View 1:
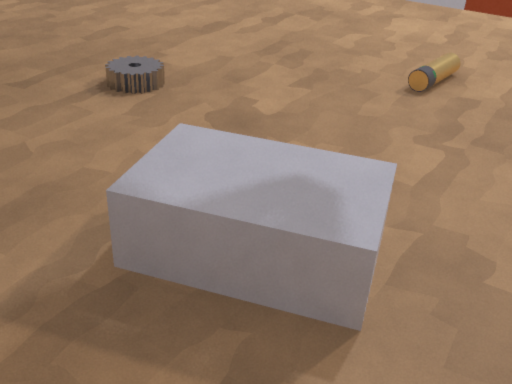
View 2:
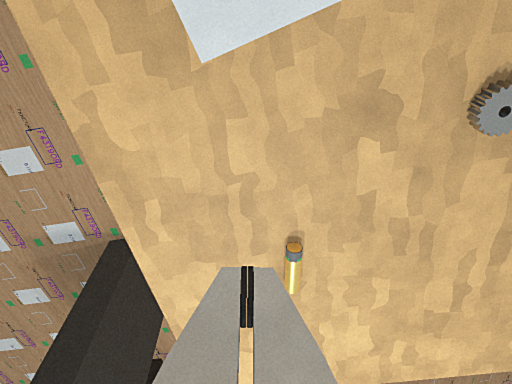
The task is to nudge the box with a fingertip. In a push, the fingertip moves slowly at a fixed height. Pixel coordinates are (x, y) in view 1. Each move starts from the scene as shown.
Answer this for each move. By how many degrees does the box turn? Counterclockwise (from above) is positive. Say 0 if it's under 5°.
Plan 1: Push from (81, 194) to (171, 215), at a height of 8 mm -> 0
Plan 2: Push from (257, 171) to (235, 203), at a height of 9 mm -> 6
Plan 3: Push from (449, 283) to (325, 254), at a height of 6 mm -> 0
